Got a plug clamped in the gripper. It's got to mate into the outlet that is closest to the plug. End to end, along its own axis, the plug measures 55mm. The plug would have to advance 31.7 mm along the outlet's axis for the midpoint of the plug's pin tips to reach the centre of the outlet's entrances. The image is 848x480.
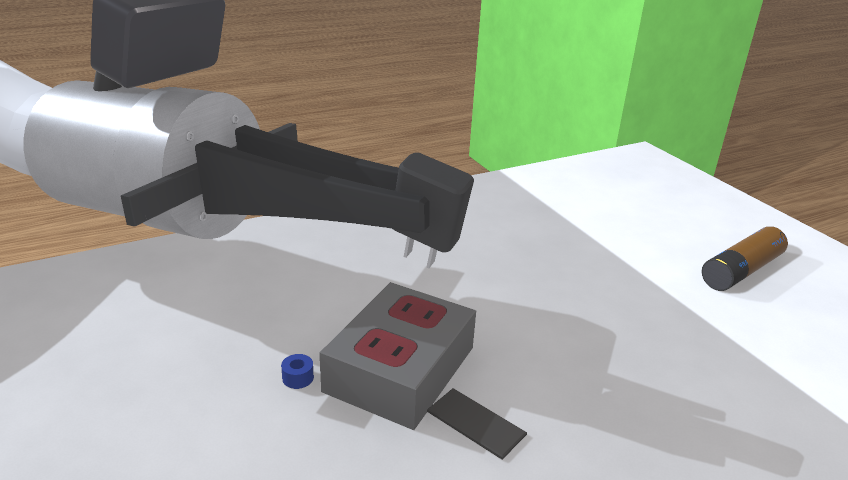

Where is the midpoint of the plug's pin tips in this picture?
(419, 259)
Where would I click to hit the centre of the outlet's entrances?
(417, 311)
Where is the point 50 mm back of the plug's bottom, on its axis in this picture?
(435, 178)
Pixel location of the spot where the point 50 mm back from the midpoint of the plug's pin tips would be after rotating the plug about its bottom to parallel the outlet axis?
(423, 166)
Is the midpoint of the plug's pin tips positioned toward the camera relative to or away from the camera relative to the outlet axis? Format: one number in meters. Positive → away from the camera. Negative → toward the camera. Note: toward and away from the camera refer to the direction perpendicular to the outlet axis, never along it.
0.000
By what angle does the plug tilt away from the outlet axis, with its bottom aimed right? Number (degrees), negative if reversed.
-7
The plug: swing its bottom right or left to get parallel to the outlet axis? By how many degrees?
Right, 7°
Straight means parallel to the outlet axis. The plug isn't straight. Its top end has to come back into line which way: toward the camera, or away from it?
away
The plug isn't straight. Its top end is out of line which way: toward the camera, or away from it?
toward
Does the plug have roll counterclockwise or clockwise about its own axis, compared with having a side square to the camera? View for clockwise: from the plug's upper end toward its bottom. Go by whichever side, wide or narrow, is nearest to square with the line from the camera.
Clockwise
